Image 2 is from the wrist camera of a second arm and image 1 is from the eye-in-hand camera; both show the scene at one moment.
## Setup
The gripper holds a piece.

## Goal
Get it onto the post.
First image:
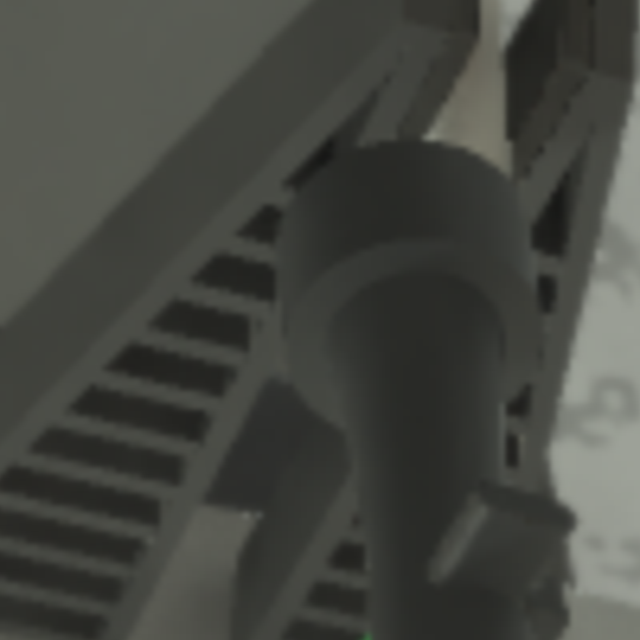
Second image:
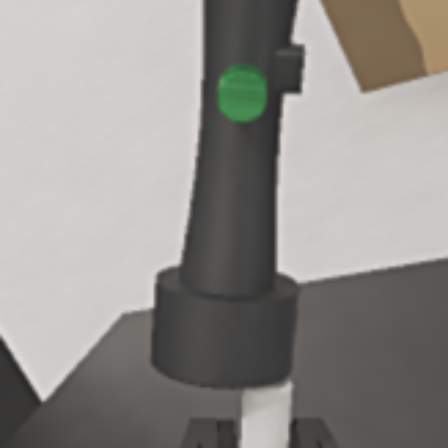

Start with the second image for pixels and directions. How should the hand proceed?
Tilt the piece's back end 6° toward the camera, pivoting on its leading end. Shift the piece 5.2 mm right and 1.1 mm toward the camera. Then guide it straight on.
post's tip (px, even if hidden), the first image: [471, 266]
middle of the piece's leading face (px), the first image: [401, 239]
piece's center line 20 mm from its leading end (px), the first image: [429, 467]
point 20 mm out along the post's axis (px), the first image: [479, 512]
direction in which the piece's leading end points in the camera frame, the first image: [-0.05, -0.79, 0.61]
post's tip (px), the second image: [268, 380]
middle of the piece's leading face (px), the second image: [220, 366]
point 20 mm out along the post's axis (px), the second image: [281, 198]
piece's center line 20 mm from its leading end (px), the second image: [235, 179]
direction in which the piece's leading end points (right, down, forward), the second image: [-0.05, 0.92, 0.39]
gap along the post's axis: 0.9 mm
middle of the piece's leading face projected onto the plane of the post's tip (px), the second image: [220, 373]
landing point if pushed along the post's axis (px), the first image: [401, 229]
